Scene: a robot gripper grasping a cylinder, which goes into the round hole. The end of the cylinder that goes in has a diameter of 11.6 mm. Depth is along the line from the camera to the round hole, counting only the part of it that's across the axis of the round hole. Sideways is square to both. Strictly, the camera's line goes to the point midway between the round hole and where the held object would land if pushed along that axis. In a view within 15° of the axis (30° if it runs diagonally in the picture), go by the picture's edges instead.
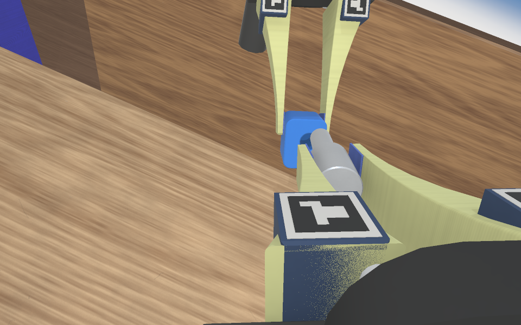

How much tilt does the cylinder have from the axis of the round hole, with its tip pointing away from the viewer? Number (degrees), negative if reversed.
3

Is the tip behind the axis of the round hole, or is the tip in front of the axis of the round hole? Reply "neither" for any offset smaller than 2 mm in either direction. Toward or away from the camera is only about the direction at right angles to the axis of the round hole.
In front

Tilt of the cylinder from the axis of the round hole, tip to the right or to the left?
Right

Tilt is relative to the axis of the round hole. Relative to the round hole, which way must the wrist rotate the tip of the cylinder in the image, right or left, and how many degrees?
Left, 5 degrees

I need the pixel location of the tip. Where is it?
(320, 137)

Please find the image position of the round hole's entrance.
(309, 142)

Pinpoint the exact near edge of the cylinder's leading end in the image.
(315, 129)

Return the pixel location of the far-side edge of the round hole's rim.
(313, 149)

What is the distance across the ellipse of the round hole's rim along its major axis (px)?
18 px

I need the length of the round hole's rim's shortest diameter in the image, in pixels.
16 px

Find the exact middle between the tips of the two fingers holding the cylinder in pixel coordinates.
(326, 161)

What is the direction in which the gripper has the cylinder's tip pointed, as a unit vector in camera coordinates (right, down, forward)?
[0.08, -0.38, 0.92]

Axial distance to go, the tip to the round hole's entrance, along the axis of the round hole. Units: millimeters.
29.7 mm

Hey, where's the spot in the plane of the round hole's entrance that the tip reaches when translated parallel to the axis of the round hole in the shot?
(311, 124)
